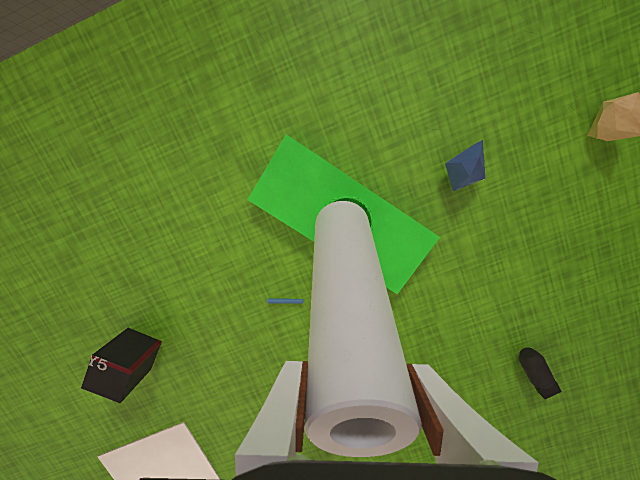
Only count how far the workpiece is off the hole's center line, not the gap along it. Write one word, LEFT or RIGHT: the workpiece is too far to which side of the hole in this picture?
LEFT
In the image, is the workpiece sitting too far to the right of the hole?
No
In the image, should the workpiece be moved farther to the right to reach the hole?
Yes
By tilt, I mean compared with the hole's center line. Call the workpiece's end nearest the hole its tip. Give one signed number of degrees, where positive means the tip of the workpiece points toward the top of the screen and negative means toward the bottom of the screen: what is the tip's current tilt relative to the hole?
21
